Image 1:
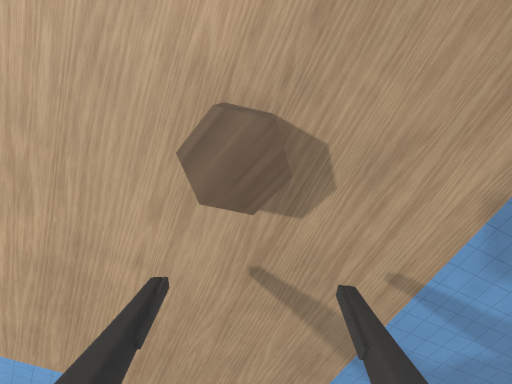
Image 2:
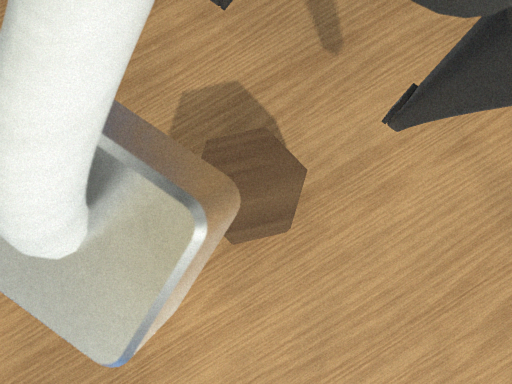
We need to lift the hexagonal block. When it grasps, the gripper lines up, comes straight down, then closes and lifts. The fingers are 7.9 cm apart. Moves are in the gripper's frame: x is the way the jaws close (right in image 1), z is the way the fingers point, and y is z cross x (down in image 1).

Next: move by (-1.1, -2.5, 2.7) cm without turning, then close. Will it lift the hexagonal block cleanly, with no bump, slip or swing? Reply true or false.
false

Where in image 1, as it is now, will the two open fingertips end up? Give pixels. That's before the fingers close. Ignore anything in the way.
(161, 207) and (308, 214)

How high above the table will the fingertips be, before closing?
1.9 cm
